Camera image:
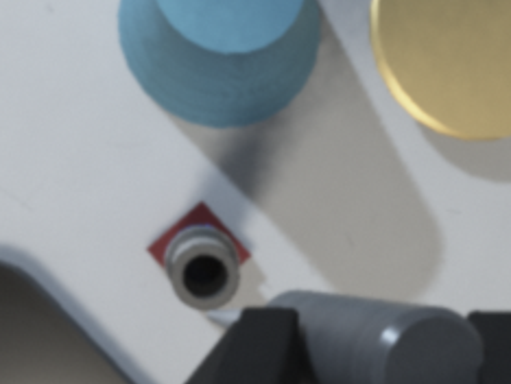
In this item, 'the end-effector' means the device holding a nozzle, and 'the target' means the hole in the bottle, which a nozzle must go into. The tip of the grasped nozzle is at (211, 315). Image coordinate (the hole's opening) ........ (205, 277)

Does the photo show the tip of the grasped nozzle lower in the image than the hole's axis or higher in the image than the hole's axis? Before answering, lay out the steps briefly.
Tip at (211, 315), hole at (205, 277)
Gap along the axis ≈ 25.0 mm
Pushed straight in, it lands at (208, 302)
Its miss has a component of 25.9 px toward the bottom of the picture
Scale that way ≈ 4.83 px/mm
Offset = 25.9 / 4.83 = 5.4 mm
=> lower
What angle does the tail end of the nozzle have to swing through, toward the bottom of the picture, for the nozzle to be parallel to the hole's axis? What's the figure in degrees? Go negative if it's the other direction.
2
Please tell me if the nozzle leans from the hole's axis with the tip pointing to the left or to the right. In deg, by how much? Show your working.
Tip at (211, 315)
50 mm back along its center line: (308, 340)
If it were straight, that would be at (219, 355)
The difference has a component of 89.2 px to the right
At about 7.64 px/mm, that's 89.2 / 7.64 = 11.7 mm
Its tail end leans asin(11.7 / 50) = 14° that way, so its tip points to the left
=> left, 14°
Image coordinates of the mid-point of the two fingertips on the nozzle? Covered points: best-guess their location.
(382, 351)
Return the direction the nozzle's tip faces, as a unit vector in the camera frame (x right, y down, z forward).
[-0.43, -0.04, 0.90]
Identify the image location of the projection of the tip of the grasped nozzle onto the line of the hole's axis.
(207, 285)
